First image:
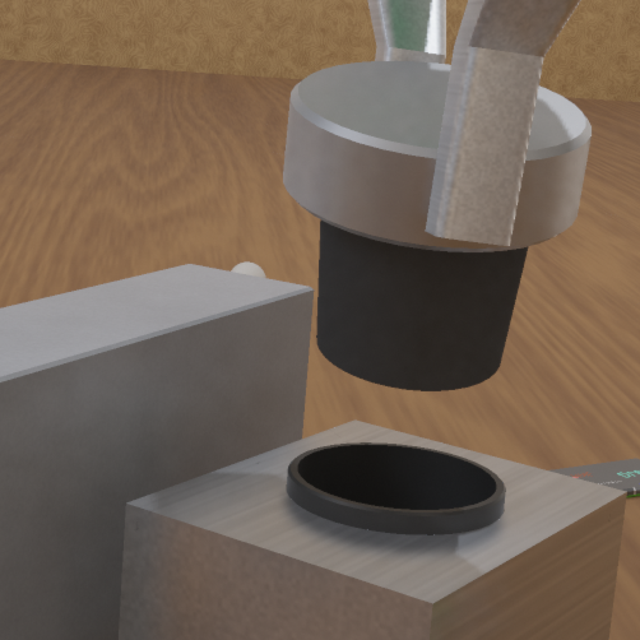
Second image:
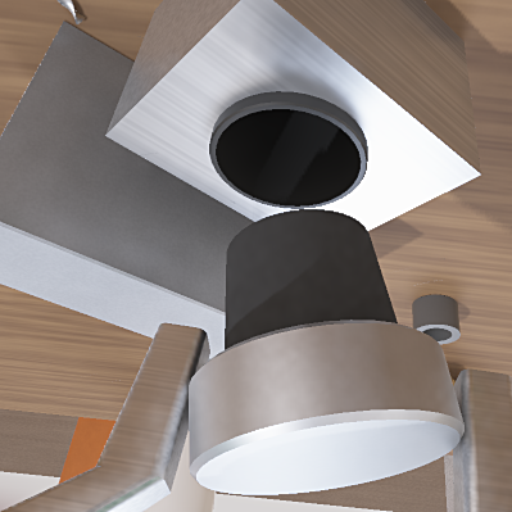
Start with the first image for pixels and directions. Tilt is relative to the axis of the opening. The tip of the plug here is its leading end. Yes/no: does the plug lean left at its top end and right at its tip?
no
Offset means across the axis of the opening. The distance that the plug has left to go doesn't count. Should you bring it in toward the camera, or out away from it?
Out away from it
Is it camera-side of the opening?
Yes.
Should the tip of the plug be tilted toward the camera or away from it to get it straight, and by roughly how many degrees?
Toward the camera, 12°
